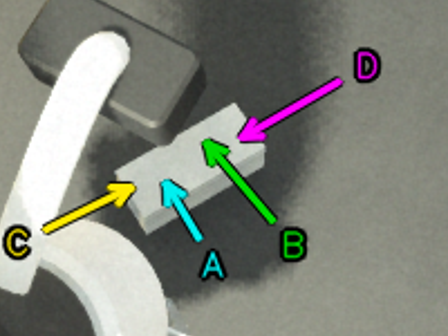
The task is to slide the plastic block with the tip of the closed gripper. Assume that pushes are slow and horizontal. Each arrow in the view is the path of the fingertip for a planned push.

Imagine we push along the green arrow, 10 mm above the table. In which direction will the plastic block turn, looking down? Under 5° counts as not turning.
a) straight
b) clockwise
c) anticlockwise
c
